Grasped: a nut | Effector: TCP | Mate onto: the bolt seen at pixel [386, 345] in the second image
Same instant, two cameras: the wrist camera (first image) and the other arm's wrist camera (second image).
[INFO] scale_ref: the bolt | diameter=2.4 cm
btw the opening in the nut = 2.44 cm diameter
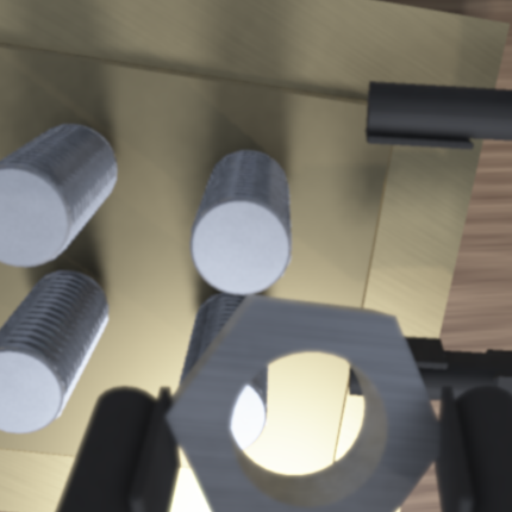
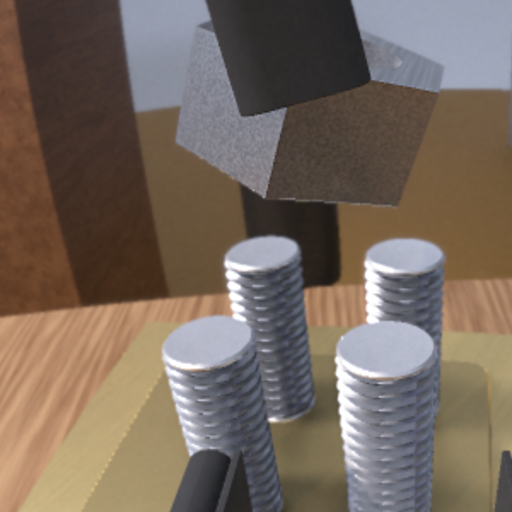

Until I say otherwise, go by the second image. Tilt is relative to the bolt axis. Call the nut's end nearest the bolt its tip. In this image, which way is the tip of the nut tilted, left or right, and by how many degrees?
Left, 18 degrees
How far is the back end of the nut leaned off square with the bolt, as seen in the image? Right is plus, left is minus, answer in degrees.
18°
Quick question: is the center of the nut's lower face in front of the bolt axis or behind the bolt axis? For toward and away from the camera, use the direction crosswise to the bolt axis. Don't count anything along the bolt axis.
In front
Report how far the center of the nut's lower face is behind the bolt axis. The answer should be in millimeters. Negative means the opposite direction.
-11.2
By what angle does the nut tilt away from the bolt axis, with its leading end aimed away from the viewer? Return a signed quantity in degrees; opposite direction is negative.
6
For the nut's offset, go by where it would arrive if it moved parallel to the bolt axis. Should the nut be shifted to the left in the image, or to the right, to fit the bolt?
It should be shifted to the right.
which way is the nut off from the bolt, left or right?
left
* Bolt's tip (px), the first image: x=240, y=248
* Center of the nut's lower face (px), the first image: x=297, y=407
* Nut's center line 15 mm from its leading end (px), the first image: x=306, y=423
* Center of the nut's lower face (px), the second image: x=299, y=151
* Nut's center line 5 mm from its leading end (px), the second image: x=306, y=125
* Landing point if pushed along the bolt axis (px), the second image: x=319, y=378
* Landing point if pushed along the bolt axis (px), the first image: x=292, y=308
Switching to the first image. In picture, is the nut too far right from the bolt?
Yes
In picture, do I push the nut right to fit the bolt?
No
